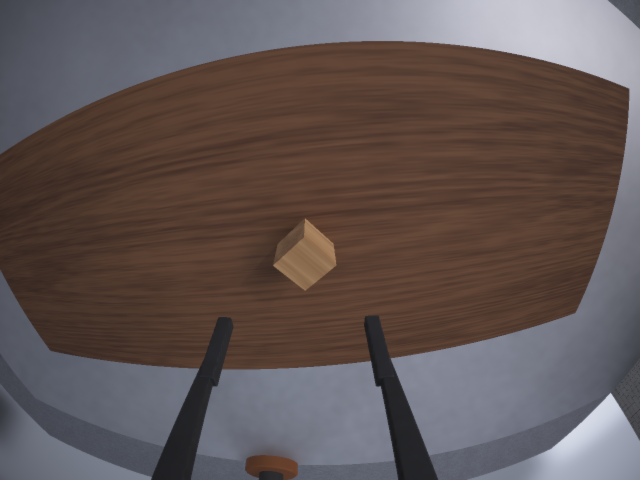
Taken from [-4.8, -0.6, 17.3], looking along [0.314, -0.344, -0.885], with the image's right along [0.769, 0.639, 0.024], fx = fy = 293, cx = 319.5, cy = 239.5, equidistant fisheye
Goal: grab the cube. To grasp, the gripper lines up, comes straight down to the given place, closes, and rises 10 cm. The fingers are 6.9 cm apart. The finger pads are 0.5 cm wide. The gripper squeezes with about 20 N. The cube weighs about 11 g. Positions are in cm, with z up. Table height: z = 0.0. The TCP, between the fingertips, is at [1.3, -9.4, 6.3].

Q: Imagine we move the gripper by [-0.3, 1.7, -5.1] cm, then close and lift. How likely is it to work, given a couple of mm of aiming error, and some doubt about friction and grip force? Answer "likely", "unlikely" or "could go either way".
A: could go either way

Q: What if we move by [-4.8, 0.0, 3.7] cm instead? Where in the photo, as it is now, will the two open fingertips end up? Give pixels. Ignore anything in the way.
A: [121, 322] and [283, 331]

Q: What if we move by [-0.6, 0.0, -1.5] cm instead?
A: [228, 298] and [352, 297]

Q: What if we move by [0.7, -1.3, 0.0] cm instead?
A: [231, 340] and [355, 339]
